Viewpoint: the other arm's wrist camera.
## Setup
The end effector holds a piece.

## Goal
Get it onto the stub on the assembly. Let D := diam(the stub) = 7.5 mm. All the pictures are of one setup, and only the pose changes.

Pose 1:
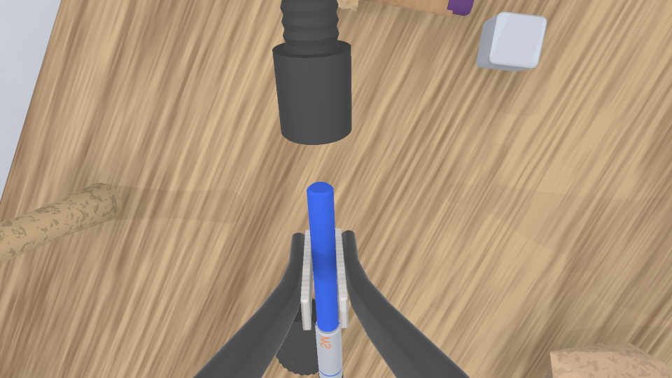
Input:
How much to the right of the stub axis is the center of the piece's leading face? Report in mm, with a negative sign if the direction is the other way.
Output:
0

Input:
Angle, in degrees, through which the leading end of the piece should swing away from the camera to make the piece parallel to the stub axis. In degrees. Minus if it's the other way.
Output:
0.0

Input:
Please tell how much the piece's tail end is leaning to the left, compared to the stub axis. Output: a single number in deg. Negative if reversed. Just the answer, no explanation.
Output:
0.0

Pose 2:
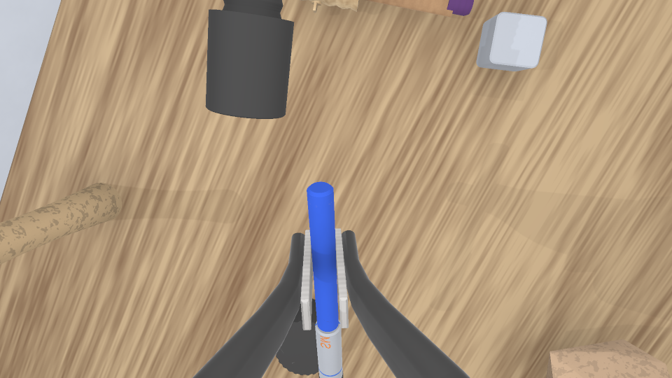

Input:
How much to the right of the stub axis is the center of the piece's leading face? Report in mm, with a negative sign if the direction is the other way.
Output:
-16

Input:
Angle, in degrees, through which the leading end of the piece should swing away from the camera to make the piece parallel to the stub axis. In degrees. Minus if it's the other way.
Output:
12.0

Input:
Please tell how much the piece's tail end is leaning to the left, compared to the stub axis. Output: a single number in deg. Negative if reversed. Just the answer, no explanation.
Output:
-11.1

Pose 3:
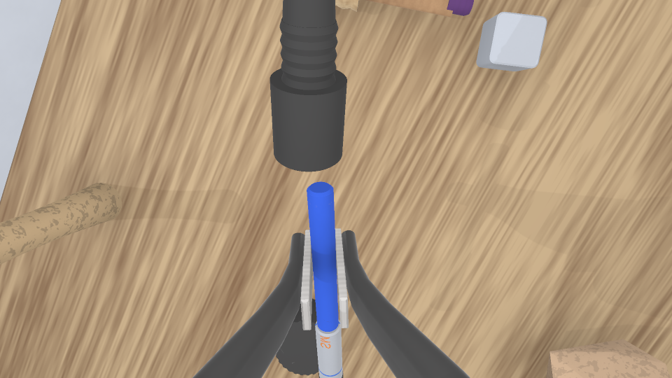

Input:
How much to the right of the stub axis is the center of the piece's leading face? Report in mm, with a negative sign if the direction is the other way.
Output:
-3

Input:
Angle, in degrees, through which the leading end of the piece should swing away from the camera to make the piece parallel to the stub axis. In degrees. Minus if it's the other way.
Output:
-5.7

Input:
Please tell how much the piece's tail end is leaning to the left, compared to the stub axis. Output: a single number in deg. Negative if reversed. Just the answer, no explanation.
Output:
-3.9

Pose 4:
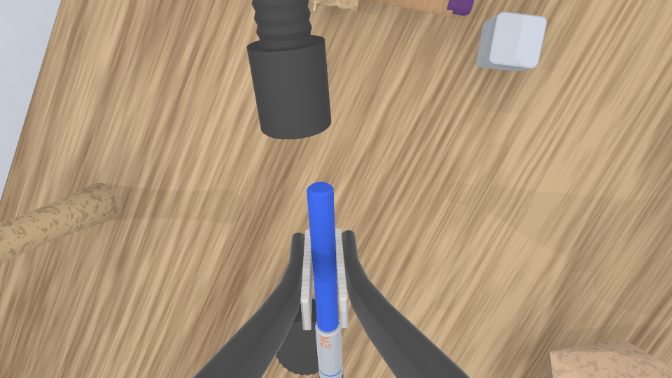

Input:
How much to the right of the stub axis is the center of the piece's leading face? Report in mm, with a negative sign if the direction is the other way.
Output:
-5

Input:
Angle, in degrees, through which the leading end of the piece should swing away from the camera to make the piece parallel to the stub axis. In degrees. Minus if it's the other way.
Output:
1.8

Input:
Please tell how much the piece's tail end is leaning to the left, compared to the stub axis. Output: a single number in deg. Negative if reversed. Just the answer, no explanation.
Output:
2.2

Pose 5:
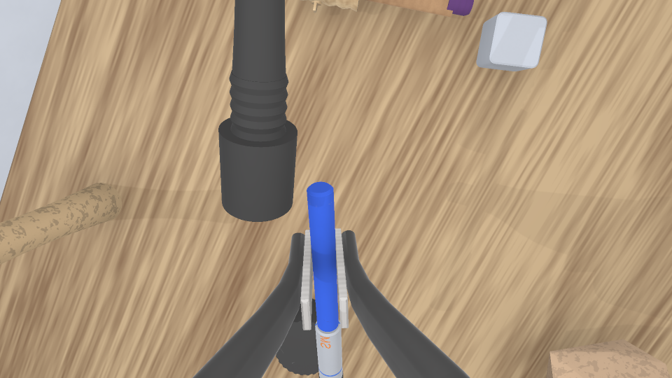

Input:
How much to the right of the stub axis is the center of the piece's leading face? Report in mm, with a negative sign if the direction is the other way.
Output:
-17

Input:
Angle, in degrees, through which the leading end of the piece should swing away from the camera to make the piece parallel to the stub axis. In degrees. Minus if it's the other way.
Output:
-1.8

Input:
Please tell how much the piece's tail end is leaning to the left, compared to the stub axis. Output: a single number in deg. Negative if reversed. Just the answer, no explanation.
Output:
-7.9

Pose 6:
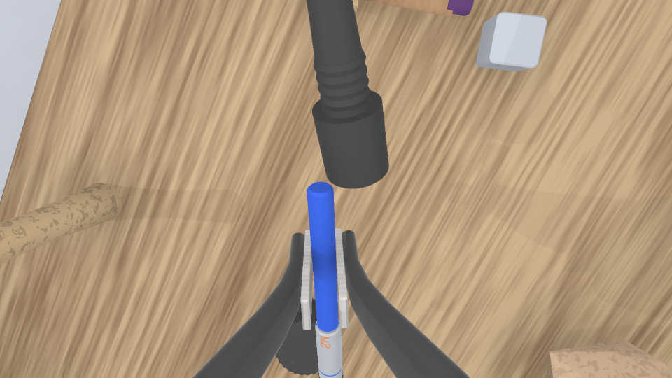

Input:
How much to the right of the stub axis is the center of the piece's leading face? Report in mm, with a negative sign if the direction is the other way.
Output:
11

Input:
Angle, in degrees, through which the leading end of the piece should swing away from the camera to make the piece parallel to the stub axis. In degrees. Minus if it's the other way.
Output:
-6.8

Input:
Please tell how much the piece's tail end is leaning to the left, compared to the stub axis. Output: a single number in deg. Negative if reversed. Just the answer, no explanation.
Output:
7.9

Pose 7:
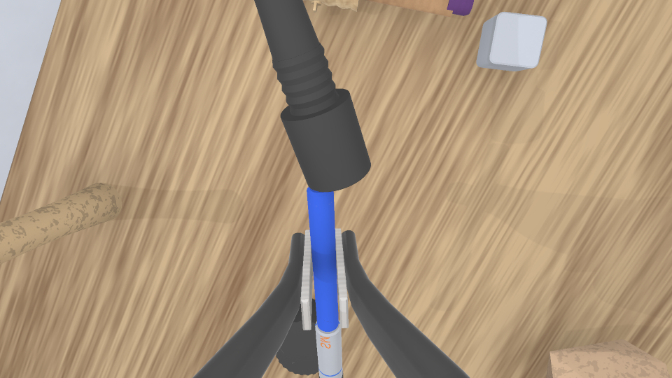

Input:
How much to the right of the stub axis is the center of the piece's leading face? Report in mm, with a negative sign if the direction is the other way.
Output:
5

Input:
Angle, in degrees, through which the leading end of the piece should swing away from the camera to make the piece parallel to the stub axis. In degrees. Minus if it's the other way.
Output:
1.6

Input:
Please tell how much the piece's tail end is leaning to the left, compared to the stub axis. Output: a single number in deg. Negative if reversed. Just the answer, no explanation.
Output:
15.6

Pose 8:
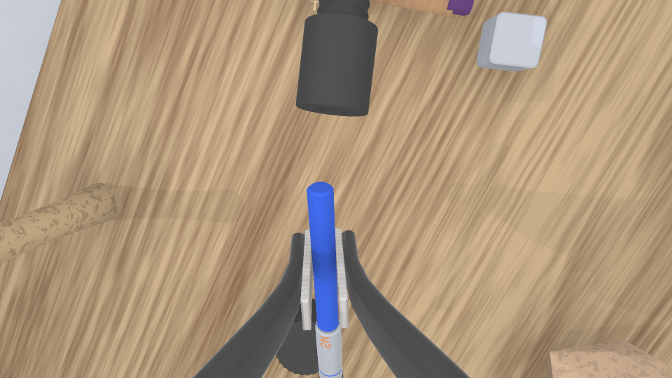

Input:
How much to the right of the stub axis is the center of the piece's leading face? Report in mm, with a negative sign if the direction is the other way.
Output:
4

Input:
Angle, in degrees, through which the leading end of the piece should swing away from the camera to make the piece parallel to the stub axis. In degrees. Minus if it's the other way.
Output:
28.6

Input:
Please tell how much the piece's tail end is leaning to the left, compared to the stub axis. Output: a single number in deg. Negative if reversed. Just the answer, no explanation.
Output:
-9.3
